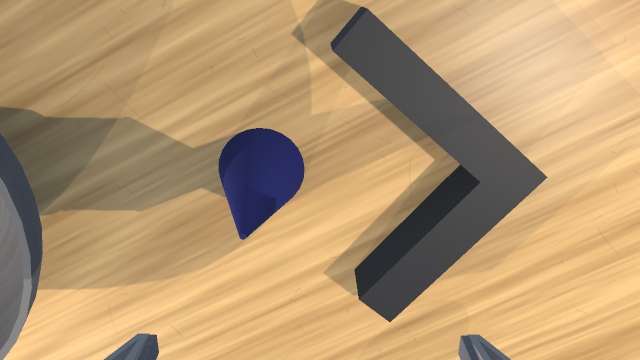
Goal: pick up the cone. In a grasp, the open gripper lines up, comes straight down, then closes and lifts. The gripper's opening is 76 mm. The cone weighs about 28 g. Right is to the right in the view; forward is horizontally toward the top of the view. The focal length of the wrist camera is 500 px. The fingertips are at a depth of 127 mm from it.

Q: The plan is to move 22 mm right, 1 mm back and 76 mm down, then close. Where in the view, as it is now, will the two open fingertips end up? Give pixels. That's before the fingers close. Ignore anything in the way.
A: [270, 217] and [462, 218]

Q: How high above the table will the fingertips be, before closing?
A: 44 mm

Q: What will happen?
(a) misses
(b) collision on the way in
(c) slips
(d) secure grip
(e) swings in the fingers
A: b
